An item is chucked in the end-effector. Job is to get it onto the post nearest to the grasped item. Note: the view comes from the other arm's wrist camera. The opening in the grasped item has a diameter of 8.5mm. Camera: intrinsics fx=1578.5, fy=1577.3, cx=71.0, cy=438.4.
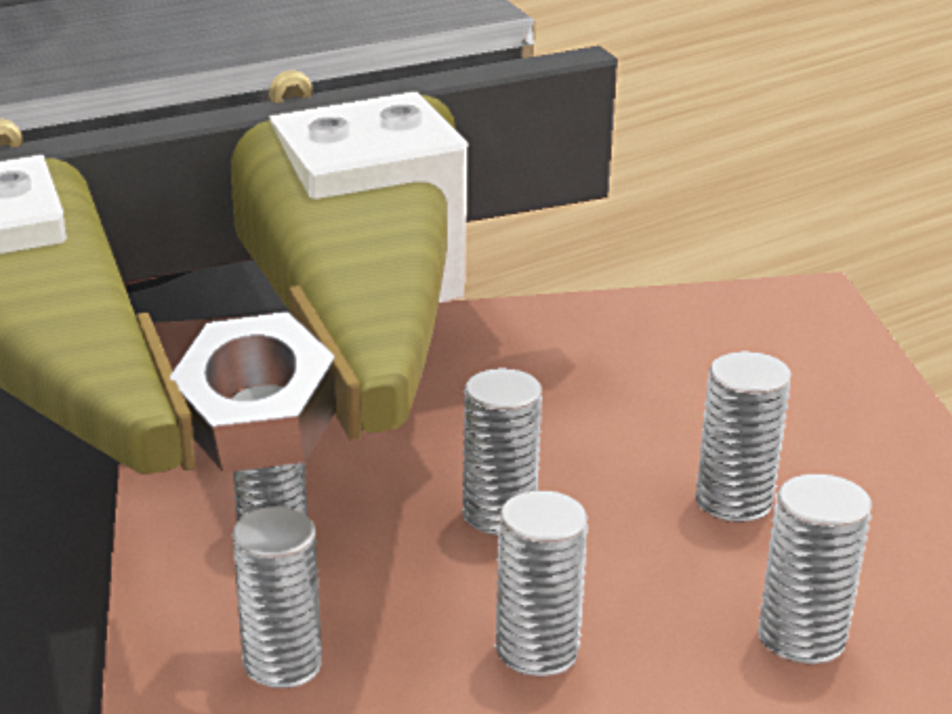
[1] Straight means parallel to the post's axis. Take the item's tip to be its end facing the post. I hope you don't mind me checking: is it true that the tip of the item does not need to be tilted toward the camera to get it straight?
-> No
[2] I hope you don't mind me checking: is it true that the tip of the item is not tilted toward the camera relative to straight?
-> Yes
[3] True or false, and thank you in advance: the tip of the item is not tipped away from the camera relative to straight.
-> False
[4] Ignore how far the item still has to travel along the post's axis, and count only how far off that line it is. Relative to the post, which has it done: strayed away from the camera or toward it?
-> away
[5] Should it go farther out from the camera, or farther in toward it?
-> Farther in toward the camera, 4.4 mm.
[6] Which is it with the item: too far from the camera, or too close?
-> Too far from the camera, 4.4 mm.
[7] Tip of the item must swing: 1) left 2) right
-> 1
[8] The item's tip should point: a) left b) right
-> a
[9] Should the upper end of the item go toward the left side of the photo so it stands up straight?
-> No
